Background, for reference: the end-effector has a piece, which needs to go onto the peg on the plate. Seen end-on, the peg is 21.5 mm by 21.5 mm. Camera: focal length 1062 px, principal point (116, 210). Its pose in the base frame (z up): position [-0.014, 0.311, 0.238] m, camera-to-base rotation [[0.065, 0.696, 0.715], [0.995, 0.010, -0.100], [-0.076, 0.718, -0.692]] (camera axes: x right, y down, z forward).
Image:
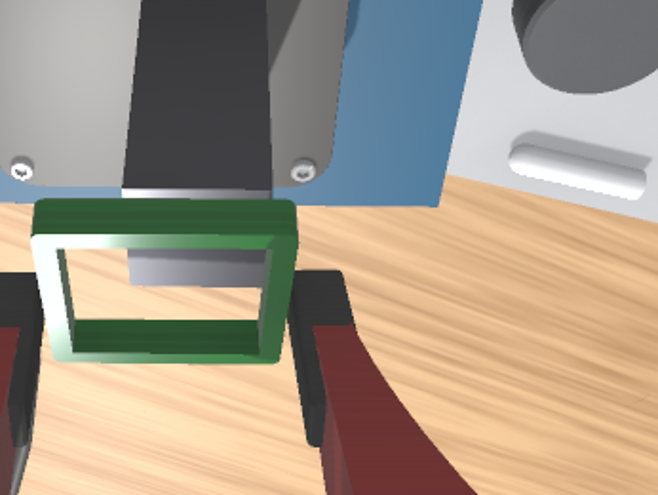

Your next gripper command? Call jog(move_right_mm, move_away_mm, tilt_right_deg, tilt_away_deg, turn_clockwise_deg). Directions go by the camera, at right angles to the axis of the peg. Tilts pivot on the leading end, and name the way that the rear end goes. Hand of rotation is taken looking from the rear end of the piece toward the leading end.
jog(4.5, 5.4, -2, -8, -2)
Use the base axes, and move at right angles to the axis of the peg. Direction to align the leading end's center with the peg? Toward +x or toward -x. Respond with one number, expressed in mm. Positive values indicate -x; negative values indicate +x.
-5.6
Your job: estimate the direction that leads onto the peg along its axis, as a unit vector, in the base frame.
[0.00, 0.00, -1.00]
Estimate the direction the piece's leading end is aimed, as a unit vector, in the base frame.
[-0.14, -0.03, -0.99]
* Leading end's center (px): (165, 269)
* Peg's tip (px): (197, 240)
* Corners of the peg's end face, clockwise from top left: (121, 188), (273, 190), (267, 288), (130, 285)
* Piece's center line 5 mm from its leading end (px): (164, 300)
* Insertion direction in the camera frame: [0.08, -0.72, 0.69]
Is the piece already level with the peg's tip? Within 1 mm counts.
No
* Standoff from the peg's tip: 10.7 mm
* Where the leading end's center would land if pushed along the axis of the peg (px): (168, 214)
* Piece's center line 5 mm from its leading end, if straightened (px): (163, 297)
